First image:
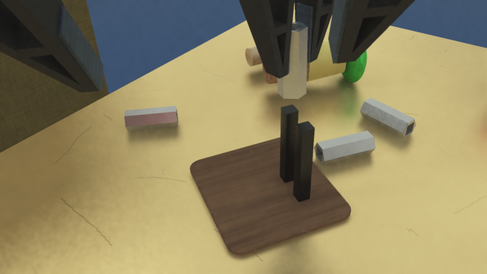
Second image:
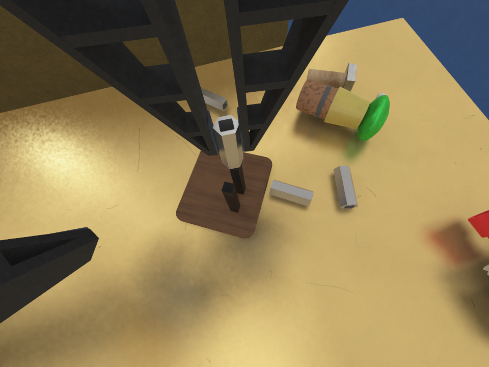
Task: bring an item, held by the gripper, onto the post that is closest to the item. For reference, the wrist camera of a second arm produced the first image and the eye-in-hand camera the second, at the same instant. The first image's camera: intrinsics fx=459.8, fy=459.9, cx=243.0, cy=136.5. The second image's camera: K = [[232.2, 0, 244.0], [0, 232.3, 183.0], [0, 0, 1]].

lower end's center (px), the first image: (291, 93)
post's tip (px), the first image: (289, 109)
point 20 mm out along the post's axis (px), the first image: (290, 70)
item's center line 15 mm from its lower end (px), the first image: (291, 62)
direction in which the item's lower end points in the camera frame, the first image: [0.06, 0.83, 0.55]
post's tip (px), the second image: (235, 165)
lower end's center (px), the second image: (232, 160)
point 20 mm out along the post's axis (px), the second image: (231, 148)
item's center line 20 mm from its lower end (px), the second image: (228, 139)
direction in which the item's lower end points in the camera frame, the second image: [0.05, 0.44, 0.90]
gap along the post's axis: 9.3 mm
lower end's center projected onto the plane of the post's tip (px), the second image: (234, 167)
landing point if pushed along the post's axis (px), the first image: (291, 110)
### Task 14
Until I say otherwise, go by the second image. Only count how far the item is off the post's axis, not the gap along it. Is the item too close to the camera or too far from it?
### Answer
Too close
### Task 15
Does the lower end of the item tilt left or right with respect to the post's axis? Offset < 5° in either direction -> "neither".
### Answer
neither
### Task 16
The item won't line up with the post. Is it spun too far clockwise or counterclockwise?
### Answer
It's spun 29° too far counterclockwise.
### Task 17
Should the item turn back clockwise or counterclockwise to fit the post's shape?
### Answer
clockwise
